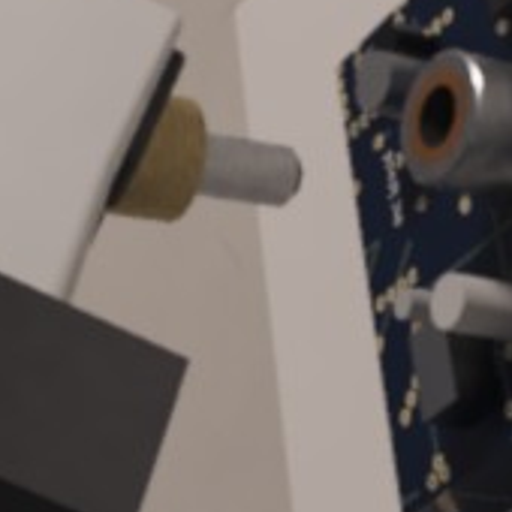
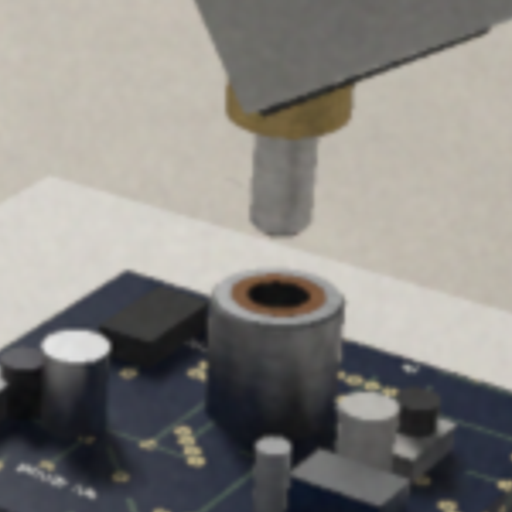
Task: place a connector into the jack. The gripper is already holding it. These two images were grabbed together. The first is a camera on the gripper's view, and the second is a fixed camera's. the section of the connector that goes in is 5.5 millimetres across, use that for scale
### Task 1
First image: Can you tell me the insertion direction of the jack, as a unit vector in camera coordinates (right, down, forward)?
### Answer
[0.78, 0.21, 0.60]
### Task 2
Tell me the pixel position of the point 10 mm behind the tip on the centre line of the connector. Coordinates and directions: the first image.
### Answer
(188, 161)
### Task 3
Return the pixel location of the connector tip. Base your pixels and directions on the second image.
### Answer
(280, 227)
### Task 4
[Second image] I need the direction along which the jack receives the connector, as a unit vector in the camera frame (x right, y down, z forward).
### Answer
[0.00, 0.82, 0.57]
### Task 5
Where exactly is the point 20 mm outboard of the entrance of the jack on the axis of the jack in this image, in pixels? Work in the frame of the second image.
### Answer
(294, 91)
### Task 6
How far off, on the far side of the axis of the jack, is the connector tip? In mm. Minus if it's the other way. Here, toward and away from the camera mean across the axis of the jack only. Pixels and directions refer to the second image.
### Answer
-9
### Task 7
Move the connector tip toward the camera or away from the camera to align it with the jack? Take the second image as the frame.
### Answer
away
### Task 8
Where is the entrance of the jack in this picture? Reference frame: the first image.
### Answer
(437, 116)
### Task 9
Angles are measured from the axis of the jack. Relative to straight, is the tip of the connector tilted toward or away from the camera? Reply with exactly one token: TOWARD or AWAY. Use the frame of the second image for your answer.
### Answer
AWAY
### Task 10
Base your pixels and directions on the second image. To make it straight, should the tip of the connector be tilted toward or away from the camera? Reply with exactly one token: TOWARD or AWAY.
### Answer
TOWARD
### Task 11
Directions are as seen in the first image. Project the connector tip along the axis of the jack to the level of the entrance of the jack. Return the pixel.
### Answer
(394, 199)
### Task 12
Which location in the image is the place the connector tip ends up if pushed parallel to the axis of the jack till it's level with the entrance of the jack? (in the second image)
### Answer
(271, 339)
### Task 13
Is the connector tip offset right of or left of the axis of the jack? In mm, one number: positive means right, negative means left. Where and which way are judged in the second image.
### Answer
0
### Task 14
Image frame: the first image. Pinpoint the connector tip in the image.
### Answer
(291, 178)
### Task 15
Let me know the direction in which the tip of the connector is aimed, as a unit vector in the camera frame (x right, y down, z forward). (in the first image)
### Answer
[0.80, 0.17, 0.58]
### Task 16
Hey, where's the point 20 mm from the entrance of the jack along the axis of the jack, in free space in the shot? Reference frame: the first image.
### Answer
(244, 69)
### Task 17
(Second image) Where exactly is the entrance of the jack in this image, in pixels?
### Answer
(278, 295)
